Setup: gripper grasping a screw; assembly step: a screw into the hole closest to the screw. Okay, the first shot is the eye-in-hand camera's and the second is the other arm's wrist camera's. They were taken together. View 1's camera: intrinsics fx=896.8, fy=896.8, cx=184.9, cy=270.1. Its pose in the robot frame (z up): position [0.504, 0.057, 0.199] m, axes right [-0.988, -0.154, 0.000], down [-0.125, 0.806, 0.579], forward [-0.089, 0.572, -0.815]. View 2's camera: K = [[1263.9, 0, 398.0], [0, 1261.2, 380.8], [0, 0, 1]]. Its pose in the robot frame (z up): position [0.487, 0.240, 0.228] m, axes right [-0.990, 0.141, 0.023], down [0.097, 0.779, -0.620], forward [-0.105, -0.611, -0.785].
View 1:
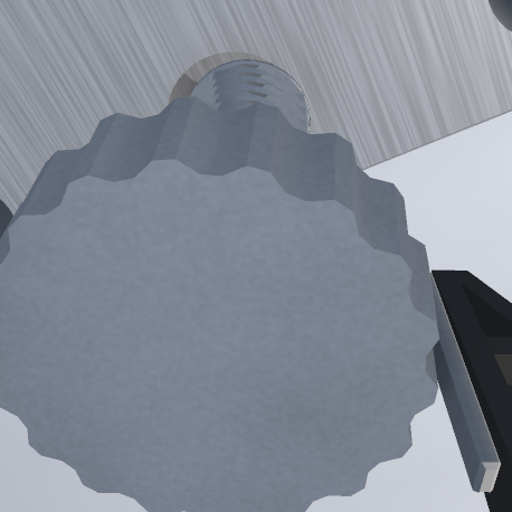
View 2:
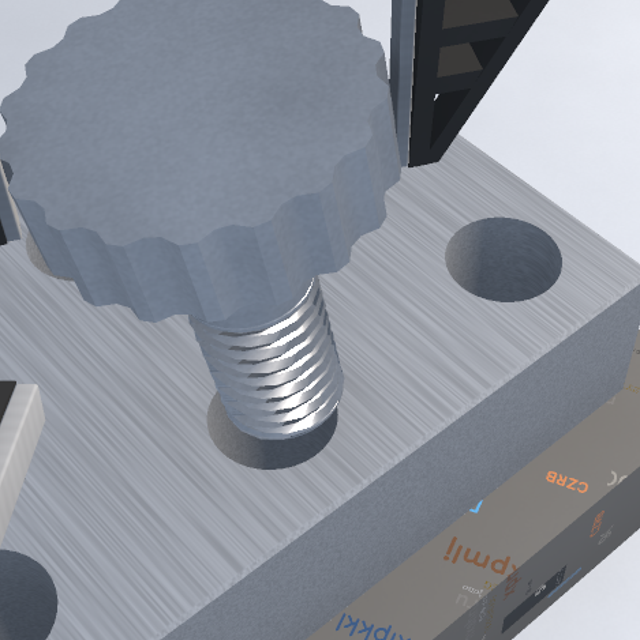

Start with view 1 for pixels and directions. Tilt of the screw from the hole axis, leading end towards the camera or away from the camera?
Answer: Away
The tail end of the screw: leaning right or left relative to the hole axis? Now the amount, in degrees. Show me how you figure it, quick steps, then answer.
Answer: Leading end at [248, 116]
50 mm back along its center line: [211, 306]
If it were straight, that would be at [273, 311]
The difference has a component of 61.6 px left
At about 8.93 px/mm, that's 61.6 / 8.93 = 6.9 mm
Its tail end leans asin(6.9 / 50) = 8° that way, so its leading end points right
Answer: Left, 8°
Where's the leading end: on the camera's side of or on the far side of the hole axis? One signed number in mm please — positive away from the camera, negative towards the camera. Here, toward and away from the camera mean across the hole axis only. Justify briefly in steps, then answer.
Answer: View 1: leading end at [248, 116], hole at [231, 113]
View 2: leading end at [284, 391], hole at [272, 415]
Let g be the gap along the axis, d the offset away from view 1's camera, and s the offset to the right in view 1
s ≈ 2.6 mm
In view 1 it looks 0.7 mm out along the axis: 0.43 g + 0.9 d - 0.02 s = 0.7
In view 2 it looks 3.7 mm out along the axis: 0.6 g - 0.76 d + 0.24 s = 3.7
Solving: g = 3.9 mm, d = -1.0 mm
Answer: -1.0
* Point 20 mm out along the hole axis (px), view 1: [237, 174]
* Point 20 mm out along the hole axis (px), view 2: [265, 334]
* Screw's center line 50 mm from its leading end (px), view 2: [210, 161]
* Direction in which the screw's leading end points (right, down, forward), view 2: [0.11, 0.59, 0.80]
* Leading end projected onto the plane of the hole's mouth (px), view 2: [285, 406]
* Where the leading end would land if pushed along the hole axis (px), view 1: [246, 105]
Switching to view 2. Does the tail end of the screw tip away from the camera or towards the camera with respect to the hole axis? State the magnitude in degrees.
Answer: Towards, 1°
